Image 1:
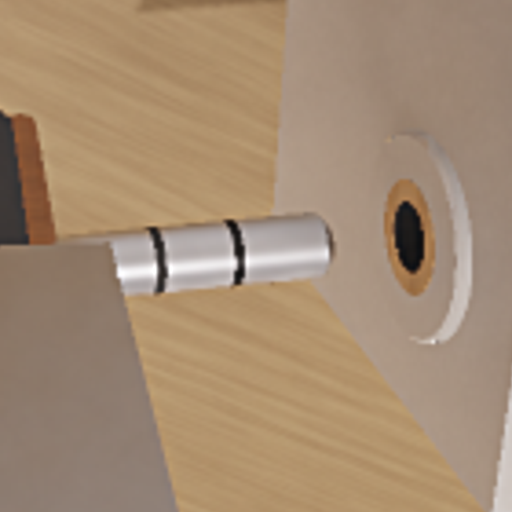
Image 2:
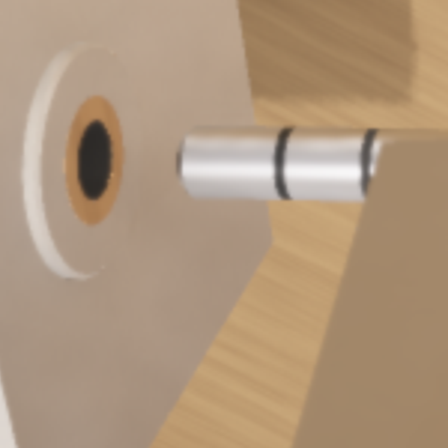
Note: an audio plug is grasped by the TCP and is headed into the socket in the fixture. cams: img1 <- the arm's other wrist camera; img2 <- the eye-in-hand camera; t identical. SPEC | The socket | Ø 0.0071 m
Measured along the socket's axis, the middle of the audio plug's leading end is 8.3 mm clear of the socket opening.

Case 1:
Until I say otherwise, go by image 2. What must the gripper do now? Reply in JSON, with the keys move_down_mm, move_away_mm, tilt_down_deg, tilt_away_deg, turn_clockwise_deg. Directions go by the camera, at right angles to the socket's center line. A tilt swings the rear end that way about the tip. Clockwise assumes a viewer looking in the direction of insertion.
{"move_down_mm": 0.1, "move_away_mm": -0.1, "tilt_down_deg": 0, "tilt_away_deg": 0, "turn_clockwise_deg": 0}

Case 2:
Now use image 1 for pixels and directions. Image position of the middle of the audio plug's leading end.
(325, 244)

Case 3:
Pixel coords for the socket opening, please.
(409, 237)

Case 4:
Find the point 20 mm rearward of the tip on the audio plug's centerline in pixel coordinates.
(122, 263)

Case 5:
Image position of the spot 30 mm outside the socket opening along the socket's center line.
(105, 265)

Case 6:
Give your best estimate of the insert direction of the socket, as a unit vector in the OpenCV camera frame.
[0.99, -0.08, 0.09]

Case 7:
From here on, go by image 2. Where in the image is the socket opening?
(95, 160)

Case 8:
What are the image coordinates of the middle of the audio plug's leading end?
(186, 161)

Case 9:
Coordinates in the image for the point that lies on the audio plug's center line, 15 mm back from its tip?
(353, 164)

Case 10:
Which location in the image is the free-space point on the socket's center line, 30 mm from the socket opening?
(428, 168)

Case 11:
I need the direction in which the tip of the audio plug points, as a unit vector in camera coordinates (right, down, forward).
[-0.99, -0.01, 0.13]

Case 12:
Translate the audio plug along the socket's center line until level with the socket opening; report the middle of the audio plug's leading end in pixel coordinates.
(95, 159)

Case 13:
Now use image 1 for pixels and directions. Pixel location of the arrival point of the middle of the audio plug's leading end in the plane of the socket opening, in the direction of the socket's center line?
(408, 236)
